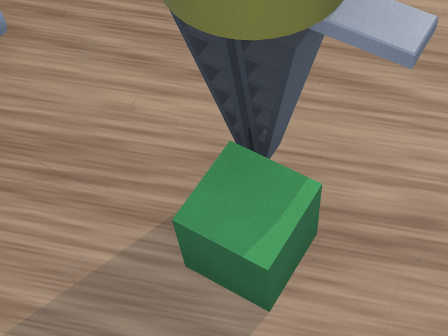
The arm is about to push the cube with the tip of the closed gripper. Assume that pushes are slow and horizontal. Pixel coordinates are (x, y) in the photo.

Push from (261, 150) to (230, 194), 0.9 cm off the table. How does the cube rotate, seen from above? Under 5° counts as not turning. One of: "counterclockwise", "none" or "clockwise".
counterclockwise
